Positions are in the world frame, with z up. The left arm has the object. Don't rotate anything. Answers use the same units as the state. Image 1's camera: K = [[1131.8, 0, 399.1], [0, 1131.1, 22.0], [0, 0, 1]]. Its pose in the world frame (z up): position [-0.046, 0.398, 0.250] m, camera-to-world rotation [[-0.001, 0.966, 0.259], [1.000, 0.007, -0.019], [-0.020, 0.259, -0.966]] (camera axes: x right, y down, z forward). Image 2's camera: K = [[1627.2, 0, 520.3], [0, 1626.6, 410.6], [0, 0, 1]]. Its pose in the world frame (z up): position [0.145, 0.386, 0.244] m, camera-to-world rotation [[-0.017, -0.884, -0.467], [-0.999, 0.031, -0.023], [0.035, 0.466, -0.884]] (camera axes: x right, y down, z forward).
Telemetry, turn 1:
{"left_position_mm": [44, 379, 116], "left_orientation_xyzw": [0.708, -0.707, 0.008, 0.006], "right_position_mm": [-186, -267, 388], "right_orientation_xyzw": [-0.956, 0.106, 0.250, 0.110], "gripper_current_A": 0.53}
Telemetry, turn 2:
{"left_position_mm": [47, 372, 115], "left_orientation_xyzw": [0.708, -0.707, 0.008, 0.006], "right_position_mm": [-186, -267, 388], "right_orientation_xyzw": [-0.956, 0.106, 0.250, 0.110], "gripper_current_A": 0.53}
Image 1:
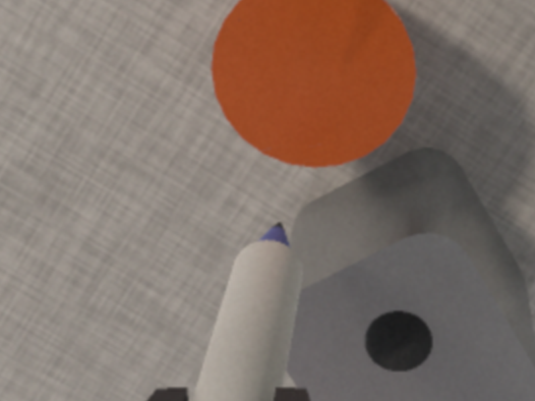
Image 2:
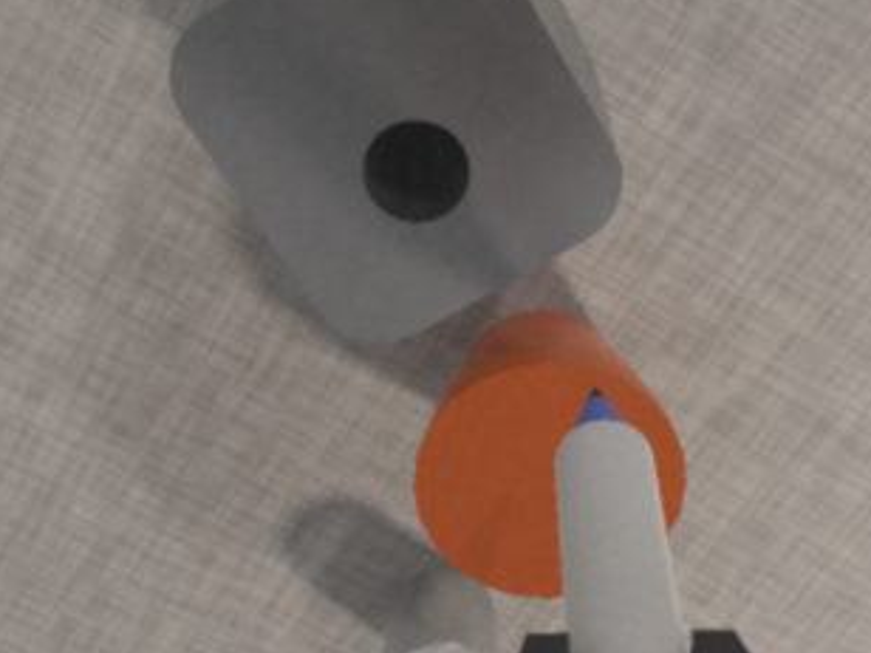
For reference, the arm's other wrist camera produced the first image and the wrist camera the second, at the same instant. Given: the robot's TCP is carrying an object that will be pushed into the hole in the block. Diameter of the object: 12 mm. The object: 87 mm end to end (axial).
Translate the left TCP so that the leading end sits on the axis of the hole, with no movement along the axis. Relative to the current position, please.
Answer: [29, 23, 0]

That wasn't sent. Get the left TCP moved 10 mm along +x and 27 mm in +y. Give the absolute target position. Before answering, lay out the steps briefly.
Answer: Now at [47, 372, 115]
Move by [10, 27, 0]
x: 47 + 10 = 57
y: 372 + 27 = 399
z: 115 + 0 = 115
Final answer: [57, 399, 115]

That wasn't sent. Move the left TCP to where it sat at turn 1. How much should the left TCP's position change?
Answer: [-3, 7, 1]
